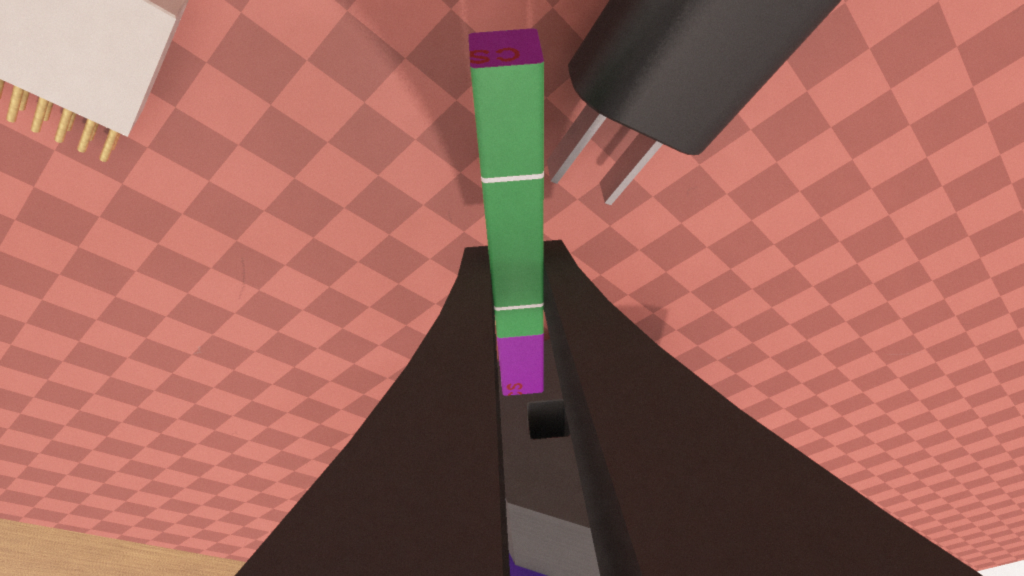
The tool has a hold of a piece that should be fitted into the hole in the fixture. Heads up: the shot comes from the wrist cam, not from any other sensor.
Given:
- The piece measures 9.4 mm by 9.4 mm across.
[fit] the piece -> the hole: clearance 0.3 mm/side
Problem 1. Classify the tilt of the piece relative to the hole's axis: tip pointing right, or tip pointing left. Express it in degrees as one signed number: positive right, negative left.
0
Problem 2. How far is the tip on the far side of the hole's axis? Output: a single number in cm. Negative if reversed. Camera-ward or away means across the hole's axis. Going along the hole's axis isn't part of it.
0.21
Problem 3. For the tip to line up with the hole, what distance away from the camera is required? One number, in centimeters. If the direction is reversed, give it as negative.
-0.21
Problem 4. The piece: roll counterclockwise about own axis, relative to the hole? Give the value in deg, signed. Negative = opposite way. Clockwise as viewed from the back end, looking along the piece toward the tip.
0
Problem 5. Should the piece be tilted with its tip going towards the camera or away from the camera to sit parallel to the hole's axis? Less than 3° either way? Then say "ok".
ok
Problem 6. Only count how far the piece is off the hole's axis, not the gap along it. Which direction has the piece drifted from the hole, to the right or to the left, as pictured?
It has drifted to the left.
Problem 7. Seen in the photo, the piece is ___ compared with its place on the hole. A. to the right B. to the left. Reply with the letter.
B
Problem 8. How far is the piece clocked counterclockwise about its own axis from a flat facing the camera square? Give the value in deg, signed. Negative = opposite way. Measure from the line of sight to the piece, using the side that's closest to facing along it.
2
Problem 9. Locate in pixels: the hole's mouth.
(548, 418)
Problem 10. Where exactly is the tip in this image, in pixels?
(521, 376)
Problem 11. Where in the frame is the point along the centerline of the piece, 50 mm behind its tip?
(513, 216)
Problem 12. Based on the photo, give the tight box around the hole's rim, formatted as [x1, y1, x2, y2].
[526, 399, 571, 439]
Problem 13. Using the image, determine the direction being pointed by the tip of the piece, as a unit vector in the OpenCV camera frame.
[0.04, 0.65, 0.76]
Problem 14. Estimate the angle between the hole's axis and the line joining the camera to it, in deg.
28°
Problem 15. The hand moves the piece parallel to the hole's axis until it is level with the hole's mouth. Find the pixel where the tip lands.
(523, 411)
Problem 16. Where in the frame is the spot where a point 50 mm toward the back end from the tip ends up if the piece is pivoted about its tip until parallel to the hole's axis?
(513, 216)
